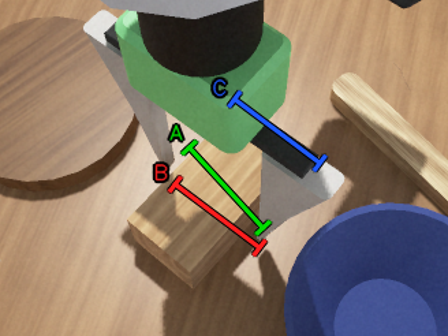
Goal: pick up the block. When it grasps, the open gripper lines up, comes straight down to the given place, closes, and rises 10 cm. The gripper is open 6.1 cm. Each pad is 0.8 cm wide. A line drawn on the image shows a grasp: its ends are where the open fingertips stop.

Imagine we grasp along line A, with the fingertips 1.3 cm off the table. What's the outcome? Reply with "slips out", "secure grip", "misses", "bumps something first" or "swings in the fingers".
secure grip
